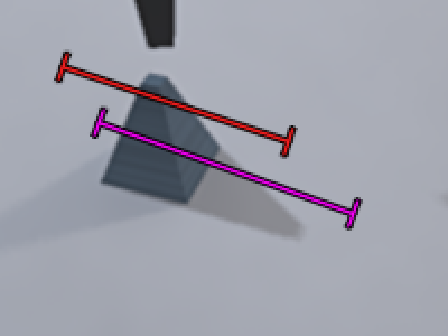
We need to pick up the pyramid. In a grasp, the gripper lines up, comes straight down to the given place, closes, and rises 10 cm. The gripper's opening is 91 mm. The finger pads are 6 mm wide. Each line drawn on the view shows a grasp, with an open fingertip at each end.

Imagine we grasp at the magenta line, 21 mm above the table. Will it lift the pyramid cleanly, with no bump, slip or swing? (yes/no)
no
